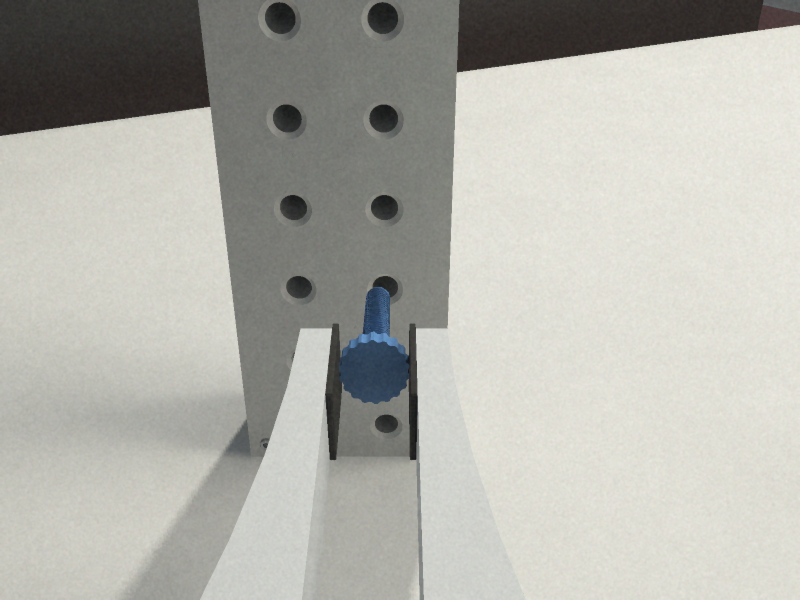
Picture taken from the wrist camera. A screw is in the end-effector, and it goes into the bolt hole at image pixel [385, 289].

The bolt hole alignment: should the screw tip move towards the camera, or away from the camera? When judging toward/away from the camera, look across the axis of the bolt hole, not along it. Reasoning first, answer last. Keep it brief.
Leading end at (378, 297), bolt hole at (385, 289)
Gap along the axis ≈ 31.6 mm
Pushed straight in, it lands at (380, 240)
Its miss has a component of 49.1 px towards the camera
Scale that way ≈ 3.15 px/mm
Offset = 49.1 / 3.15 = 15.6 mm
Answer: Away

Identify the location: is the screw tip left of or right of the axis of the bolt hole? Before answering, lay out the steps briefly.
Leading end at (378, 297), bolt hole at (385, 289)
Gap along the axis ≈ 31.6 mm
Pushed straight in, it lands at (380, 240)
Its miss has a component of 6.4 px left
Scale that way ≈ 3.56 px/mm
Offset = 6.4 / 3.56 = 1.8 mm
Answer: Left

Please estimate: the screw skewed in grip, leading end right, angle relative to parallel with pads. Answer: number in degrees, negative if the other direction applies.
0

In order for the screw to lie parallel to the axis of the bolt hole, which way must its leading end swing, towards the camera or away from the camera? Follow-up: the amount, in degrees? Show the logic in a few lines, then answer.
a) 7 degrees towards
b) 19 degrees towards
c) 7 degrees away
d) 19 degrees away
If it were straight, the screw would be seen about 30° from end-on
It's seen about 23° from end-on
Its tail end leans 30 - 23 = 7° towards the camera, so its leading end points away from the camera
Answer: a
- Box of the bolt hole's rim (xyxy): [372, 278, 398, 300]
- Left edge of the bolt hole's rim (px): (372, 289)
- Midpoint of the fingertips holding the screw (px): (374, 355)
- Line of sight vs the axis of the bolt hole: 29 degrees
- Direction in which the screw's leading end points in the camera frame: [0.00, -0.39, 0.92]
